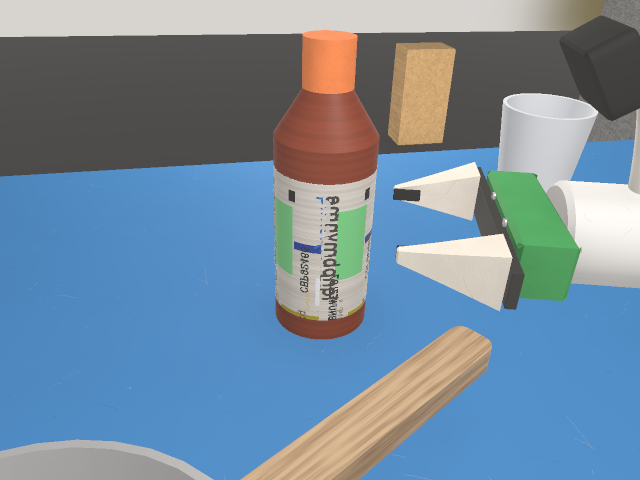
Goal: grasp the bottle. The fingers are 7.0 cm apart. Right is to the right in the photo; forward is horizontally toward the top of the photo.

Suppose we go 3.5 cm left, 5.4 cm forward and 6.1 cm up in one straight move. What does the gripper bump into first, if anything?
The bottle
